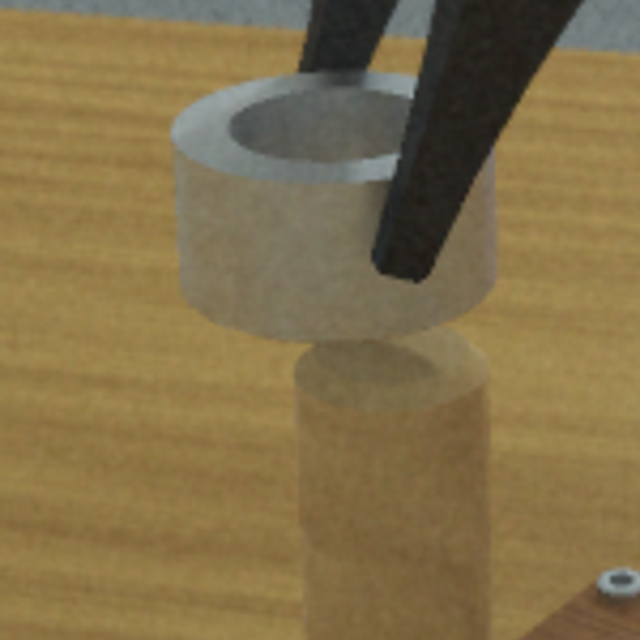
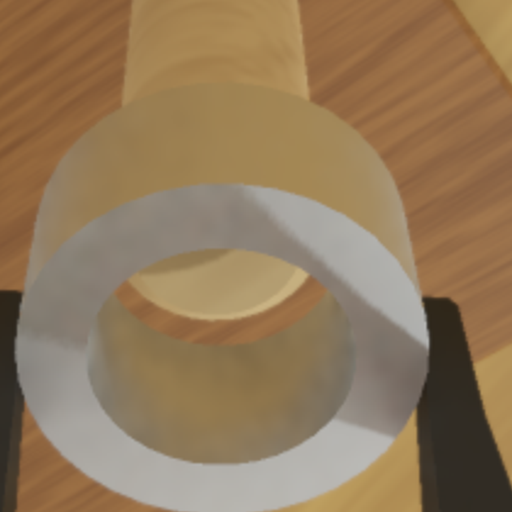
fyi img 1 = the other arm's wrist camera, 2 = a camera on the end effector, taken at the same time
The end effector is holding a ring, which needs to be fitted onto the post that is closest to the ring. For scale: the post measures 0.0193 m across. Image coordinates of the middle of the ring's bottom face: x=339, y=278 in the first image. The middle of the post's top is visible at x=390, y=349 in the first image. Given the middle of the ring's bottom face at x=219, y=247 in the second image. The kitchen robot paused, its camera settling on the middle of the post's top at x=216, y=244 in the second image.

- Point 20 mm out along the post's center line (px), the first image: x=385, y=158
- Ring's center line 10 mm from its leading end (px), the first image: x=335, y=181
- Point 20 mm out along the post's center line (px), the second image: x=217, y=381
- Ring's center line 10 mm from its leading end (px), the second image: x=220, y=317
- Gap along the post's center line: 8.3 mm
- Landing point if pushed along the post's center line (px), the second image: x=219, y=196
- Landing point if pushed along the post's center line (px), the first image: x=341, y=356
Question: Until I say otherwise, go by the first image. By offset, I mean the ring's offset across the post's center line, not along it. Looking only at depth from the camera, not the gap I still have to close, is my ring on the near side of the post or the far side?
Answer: It's on the near side.
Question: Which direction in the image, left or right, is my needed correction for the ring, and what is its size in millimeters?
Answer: Right, 4.8 mm
